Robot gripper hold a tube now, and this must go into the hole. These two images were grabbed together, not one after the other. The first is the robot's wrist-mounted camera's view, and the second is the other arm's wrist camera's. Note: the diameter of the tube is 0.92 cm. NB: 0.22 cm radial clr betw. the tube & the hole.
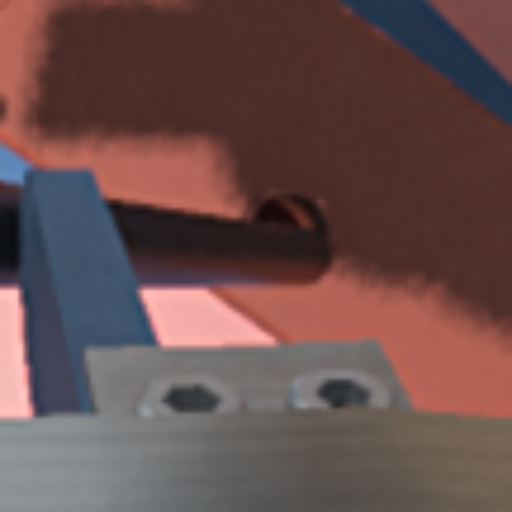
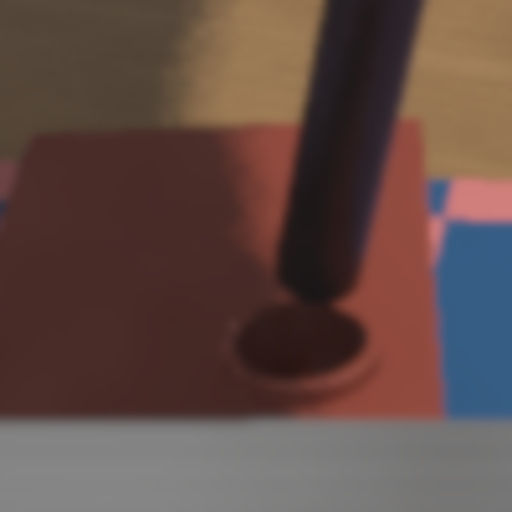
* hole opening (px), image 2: (301, 340)
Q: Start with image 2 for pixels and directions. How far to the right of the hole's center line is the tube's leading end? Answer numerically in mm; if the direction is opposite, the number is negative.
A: 2.1
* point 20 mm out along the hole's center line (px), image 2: (289, 169)
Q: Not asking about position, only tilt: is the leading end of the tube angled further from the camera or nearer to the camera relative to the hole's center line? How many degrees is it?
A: further, 19 deg
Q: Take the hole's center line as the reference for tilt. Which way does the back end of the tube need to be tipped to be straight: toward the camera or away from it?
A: The back end needs to be tipped away from the camera.
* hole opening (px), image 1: (287, 235)
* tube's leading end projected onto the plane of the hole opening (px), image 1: (298, 257)
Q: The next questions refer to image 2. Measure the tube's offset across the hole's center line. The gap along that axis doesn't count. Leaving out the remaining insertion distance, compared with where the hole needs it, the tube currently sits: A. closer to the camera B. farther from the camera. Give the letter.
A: B
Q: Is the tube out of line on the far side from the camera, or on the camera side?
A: On the far side from the camera, 3.4 mm.
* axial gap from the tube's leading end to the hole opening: 6.2 mm
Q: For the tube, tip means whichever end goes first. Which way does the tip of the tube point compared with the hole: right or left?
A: Left
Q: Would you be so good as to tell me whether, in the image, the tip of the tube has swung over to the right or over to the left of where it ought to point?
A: It has swung 10° over to the left.
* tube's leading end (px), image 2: (317, 269)
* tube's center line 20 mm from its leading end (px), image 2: (345, 136)
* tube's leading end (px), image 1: (304, 257)
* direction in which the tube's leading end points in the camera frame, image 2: [-0.13, 0.74, 0.66]
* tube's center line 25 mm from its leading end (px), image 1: (265, 254)
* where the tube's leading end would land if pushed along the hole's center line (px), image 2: (320, 320)
